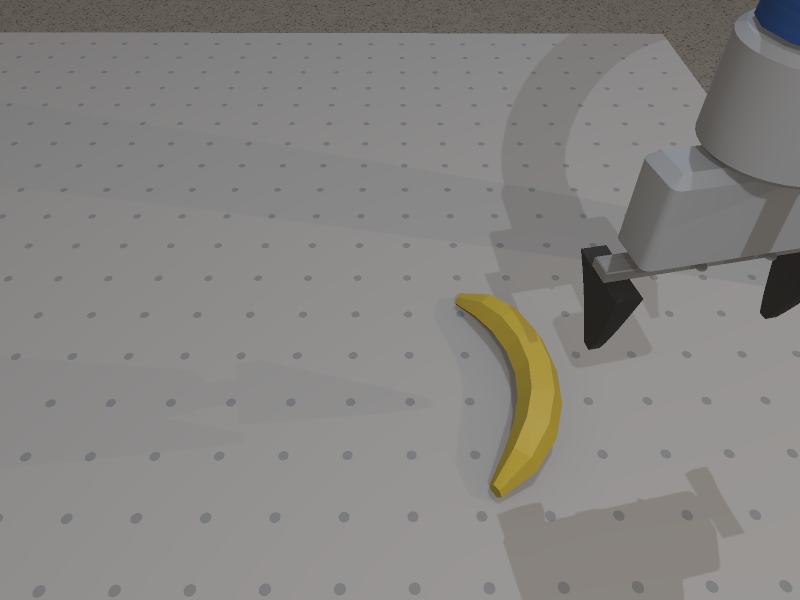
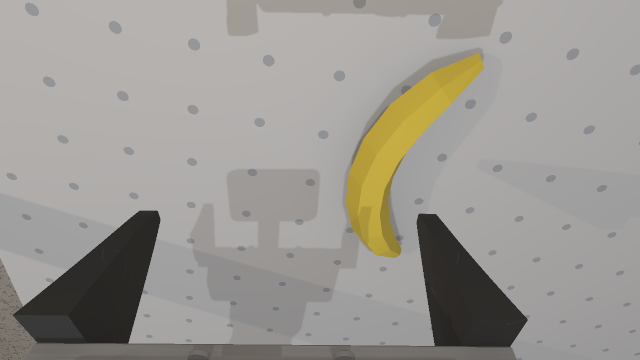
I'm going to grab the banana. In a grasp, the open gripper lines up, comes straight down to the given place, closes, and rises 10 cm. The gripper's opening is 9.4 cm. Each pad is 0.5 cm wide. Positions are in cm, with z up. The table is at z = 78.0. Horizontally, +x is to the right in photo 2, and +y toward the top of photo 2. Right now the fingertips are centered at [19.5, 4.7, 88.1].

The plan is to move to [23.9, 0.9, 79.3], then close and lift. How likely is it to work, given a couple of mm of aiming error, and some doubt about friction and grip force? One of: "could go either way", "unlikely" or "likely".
could go either way

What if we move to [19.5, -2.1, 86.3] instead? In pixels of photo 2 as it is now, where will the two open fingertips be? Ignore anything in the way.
[206, 285] and [389, 287]

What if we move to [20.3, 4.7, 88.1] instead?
[179, 214] and [438, 217]
